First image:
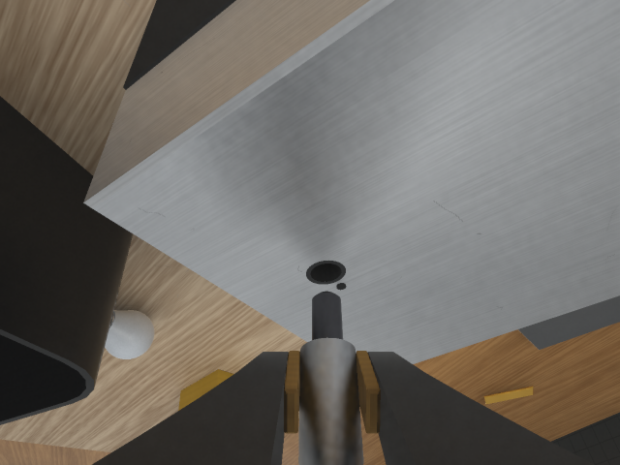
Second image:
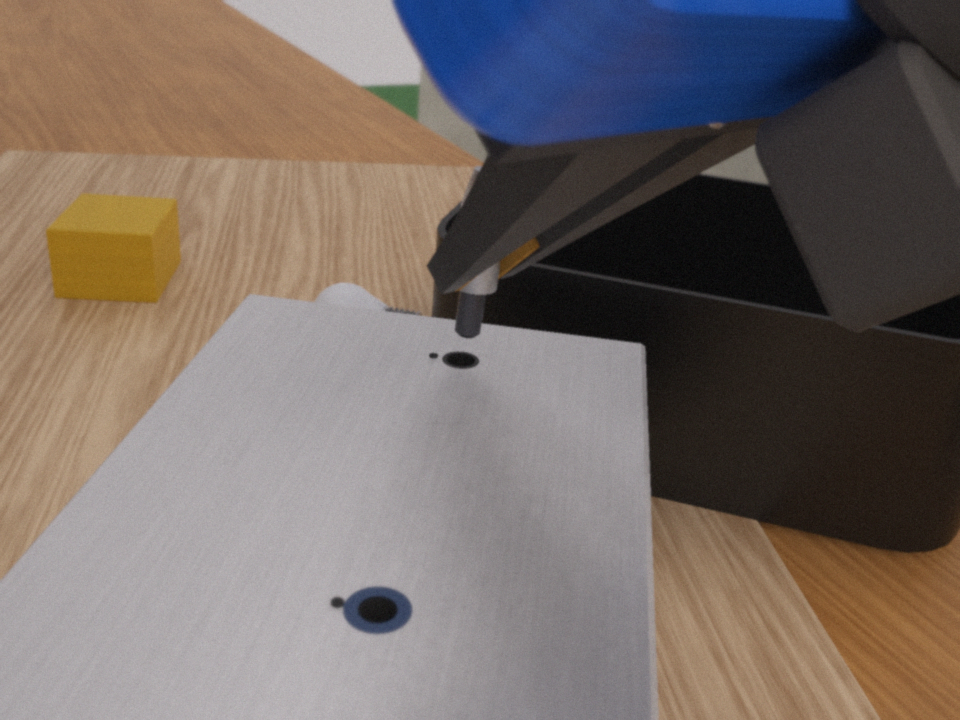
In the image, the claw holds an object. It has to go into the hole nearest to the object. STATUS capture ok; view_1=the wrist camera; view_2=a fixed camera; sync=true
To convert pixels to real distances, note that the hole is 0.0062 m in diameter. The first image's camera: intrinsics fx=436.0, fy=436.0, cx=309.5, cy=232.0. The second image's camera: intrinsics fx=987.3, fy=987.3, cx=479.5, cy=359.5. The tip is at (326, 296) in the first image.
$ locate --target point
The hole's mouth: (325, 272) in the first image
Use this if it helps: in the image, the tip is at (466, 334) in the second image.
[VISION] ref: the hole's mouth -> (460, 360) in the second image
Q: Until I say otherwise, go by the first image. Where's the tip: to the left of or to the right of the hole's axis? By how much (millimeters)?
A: Left, 0.5 mm
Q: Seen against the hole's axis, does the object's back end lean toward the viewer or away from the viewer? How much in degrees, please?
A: Toward, 0.8 degrees
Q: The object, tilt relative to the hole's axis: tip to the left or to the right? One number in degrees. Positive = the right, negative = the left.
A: 4.4
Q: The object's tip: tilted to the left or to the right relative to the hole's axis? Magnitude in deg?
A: Right, 4.4 degrees
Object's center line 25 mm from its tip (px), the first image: (330, 437)
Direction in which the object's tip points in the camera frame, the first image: [0.00, -0.75, 0.66]
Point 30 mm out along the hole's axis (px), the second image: (470, 227)
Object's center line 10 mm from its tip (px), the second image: (473, 290)
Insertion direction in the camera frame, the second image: [-0.08, 0.88, 0.46]
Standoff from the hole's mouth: 6.1 mm
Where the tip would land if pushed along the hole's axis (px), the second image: (464, 360)
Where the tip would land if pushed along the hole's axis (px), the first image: (323, 270)
